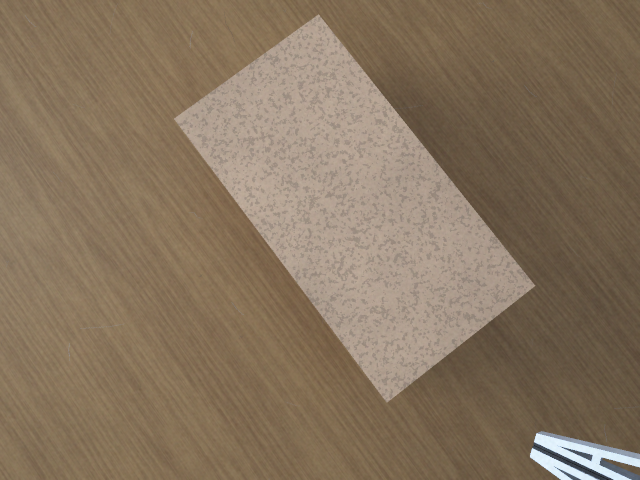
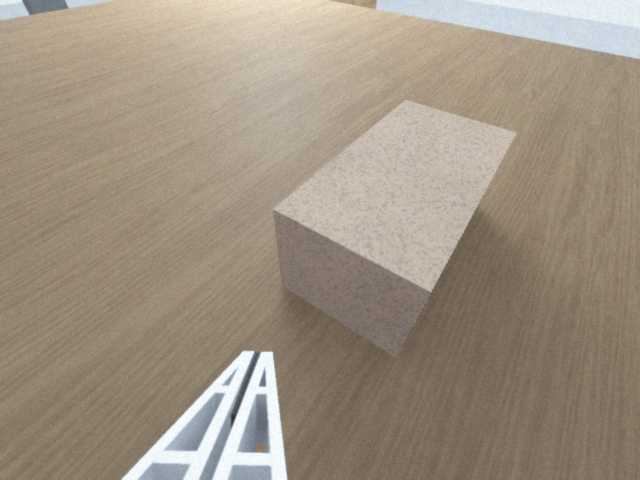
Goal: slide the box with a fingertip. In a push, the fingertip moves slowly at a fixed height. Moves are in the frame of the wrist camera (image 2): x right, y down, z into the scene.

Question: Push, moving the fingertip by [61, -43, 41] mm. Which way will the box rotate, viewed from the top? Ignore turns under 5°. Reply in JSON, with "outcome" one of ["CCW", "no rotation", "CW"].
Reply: {"outcome": "CCW"}

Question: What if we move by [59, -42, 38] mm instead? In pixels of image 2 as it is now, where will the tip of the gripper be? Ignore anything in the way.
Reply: [402, 242]

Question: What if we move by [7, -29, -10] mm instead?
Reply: [273, 287]

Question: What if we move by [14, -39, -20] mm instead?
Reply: [295, 254]

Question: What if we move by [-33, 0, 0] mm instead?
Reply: [161, 368]

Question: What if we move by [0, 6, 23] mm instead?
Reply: [269, 359]

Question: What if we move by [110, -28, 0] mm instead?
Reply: [583, 286]

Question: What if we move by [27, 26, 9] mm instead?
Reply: [337, 429]
